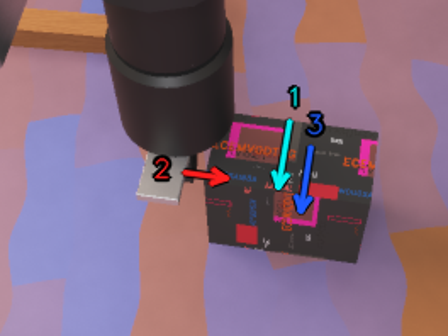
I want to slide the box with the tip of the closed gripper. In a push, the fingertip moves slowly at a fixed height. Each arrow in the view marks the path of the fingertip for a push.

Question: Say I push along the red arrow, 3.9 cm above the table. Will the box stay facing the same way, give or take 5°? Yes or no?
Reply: Yes
